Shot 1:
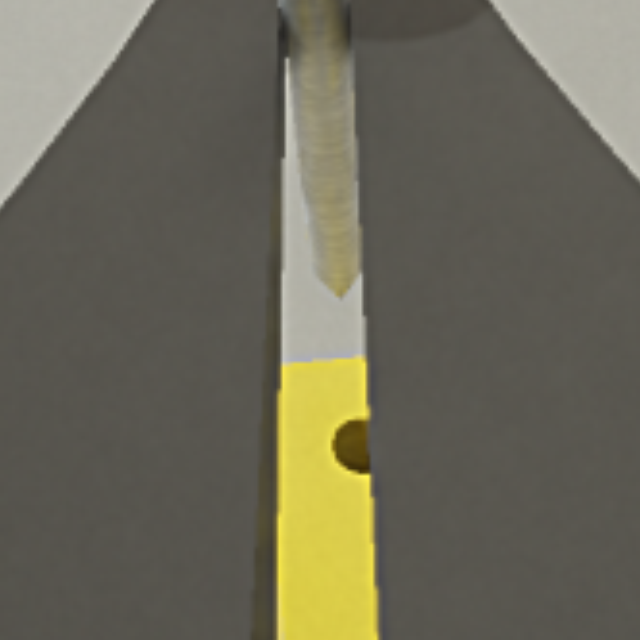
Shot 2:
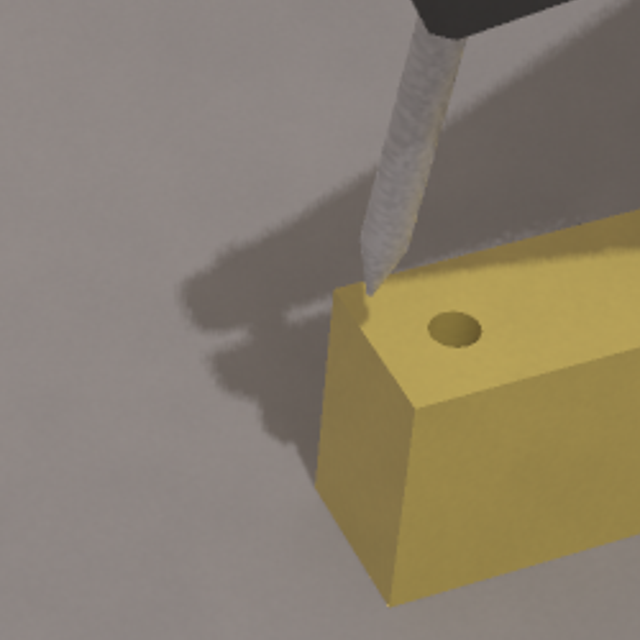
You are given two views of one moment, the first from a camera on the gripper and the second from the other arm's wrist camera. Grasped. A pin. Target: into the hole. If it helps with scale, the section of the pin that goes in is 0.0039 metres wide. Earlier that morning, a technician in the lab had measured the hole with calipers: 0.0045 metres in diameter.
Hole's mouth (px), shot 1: [361, 445]
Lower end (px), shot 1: [340, 294]
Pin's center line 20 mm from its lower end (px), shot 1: [329, 167]
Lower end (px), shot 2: [370, 293]
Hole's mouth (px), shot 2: [454, 329]
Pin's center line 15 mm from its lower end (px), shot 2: [408, 152]
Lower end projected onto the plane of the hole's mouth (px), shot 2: [362, 360]
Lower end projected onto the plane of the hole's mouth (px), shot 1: [336, 341]
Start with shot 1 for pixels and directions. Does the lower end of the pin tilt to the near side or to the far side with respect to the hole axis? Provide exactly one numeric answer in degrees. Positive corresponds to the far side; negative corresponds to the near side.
6
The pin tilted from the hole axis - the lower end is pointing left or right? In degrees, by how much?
4° right
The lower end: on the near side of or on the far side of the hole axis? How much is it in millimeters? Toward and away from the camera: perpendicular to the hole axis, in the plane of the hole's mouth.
8 mm to the far side
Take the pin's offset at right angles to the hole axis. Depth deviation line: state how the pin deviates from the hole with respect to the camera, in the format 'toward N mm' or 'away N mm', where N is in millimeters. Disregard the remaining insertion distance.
away 8 mm
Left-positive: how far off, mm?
3 mm
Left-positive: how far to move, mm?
-3 mm
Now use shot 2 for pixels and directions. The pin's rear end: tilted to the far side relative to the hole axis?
No
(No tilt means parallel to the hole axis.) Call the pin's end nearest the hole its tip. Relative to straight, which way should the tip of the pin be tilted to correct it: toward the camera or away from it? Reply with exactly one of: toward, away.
toward
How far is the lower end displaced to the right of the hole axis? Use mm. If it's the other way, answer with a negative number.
-7
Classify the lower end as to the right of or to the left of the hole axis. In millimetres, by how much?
7 mm left
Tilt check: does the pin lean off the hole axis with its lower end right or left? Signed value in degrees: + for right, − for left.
-7
